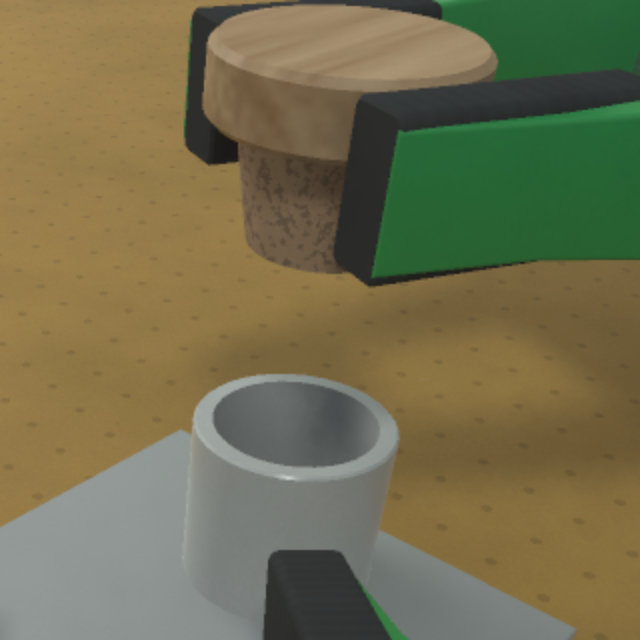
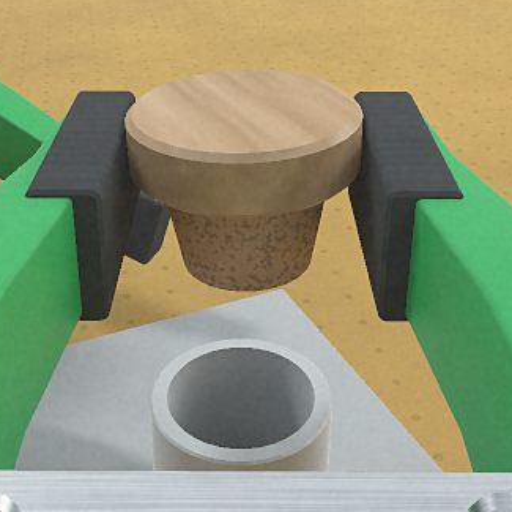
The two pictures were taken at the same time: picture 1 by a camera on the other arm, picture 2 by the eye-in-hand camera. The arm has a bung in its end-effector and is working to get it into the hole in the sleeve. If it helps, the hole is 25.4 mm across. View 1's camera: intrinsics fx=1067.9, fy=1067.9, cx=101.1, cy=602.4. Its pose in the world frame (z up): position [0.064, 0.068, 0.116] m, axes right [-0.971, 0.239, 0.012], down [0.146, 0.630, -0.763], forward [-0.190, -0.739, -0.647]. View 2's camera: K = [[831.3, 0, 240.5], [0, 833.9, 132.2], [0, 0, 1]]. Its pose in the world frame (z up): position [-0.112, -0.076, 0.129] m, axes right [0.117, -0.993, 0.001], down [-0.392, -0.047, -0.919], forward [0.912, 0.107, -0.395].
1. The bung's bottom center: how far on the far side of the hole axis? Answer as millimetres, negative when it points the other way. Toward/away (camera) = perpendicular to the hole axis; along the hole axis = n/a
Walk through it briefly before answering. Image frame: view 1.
View 1: bottom at [319, 241], hole at [295, 421]
View 2: bottom at [247, 255], hole at [240, 394]
Let g be the gap along the axis, d the offset away from view 1's camera, and s the offset to the right in view 1
s ≈ -0.4 mm
In view 1 it looks 24.4 mm out along the axis: 0.87 g + 0.5 d = 24.4
In view 2 it looks 1.0 mm across the axis (right is positive): 0.84 d - 0.54 s = 1.0
Solving: g = 27.5 mm, d = 0.9 mm
So: +0.9

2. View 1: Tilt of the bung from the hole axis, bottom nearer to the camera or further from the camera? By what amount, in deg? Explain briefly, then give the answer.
If it were straight, the bung would be seen about 69° from end-on
It's seen about 68° from end-on
Its back end leans 69 - 68 = 1° nearer to the camera, so its bottom points further from the camera
So: Further, 1°

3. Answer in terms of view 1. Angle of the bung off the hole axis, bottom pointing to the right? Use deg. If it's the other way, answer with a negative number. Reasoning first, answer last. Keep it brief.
Bottom at [319, 241]
20 mm back along its center line: [344, 84]
If it were straight, that would be at [342, 83]
The difference has a component of 2.4 px to the right
At about 8.16 px/mm, that's 2.4 / 8.16 = 0.3 mm
Its back end leans asin(0.3 / 20) = 1° that way, so its bottom points to the left
So: -1
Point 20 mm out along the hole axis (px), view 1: [314, 297]
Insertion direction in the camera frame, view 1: [-0.01, 0.76, 0.65]
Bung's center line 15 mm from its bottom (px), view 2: [245, 169]
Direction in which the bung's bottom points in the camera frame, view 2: [0.03, 0.92, 0.39]
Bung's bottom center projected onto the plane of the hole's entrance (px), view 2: [246, 394]
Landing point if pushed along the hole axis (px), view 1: [293, 418]

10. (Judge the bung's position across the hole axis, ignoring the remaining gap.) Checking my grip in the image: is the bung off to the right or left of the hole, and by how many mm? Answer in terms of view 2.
Right, 1.0 mm

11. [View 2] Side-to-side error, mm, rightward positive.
1.0 mm
